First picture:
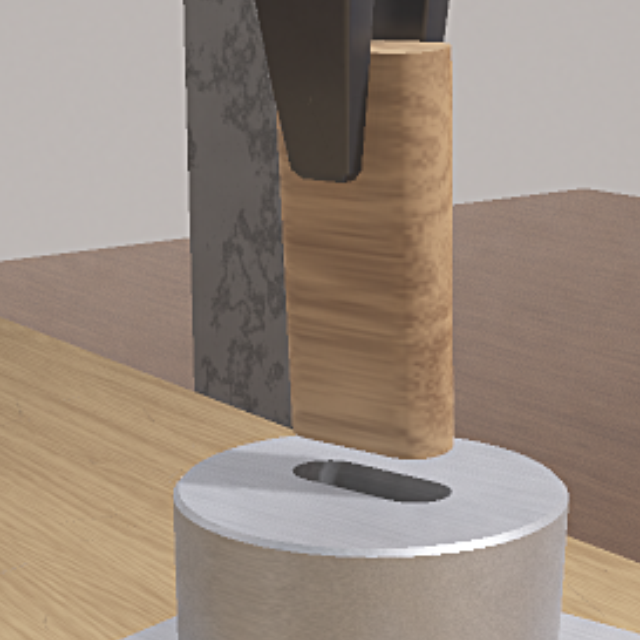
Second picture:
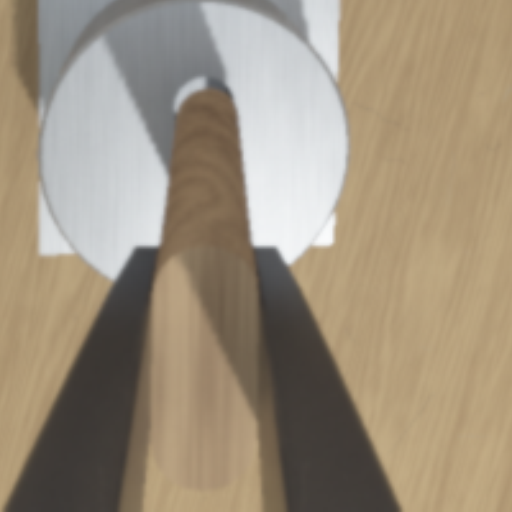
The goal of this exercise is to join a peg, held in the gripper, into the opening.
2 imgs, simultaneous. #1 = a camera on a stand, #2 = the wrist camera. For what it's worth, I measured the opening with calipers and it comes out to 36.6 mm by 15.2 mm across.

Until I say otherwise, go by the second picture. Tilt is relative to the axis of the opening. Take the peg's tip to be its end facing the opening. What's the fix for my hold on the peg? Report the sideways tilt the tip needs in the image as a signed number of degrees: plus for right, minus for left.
-4°
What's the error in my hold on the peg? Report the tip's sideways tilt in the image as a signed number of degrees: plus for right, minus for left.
4°
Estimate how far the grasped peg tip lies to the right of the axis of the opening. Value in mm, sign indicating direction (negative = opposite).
0
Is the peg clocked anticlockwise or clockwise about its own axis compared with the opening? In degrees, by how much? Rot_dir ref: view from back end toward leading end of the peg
0 degrees
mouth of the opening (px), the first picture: (370, 480)
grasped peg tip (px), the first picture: (371, 437)
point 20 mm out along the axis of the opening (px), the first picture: (372, 383)
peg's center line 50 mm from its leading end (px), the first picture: (363, 179)
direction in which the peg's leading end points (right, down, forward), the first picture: [0.06, 0.88, 0.46]
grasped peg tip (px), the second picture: (207, 162)
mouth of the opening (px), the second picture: (204, 148)
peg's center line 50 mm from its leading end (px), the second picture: (205, 278)
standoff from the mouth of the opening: 9 mm
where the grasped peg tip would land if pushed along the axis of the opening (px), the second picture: (204, 148)
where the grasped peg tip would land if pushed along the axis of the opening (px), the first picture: (370, 480)
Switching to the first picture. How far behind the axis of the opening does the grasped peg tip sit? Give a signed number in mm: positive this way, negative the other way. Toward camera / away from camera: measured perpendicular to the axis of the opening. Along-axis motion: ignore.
0
